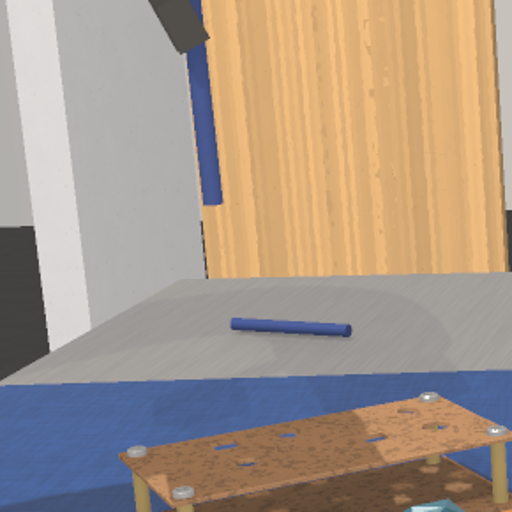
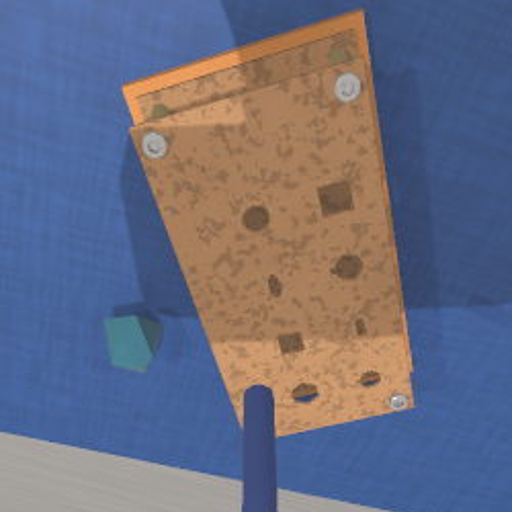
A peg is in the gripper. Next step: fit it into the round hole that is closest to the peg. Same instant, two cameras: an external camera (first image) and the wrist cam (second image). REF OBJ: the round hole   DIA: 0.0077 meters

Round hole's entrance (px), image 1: (248, 461)
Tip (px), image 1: (213, 204)
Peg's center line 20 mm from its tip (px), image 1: (206, 140)
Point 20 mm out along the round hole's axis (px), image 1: (242, 403)
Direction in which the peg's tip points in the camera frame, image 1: [0.09, 0.96, 0.27]
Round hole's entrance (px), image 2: (256, 220)
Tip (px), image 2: (258, 396)
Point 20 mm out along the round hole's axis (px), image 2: (258, 254)
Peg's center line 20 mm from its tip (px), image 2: (259, 461)
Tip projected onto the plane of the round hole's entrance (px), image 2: (250, 209)
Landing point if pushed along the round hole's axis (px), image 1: (238, 464)
